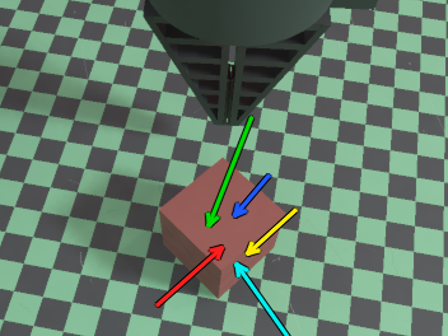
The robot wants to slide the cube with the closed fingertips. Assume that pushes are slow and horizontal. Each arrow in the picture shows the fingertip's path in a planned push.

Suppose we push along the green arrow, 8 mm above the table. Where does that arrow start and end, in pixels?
From [251, 117] to [209, 225]

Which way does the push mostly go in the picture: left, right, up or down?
down

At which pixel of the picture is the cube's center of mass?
[220, 230]

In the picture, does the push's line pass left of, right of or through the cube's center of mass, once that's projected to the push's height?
Left of it

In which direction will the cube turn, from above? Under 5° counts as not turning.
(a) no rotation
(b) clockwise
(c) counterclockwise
c
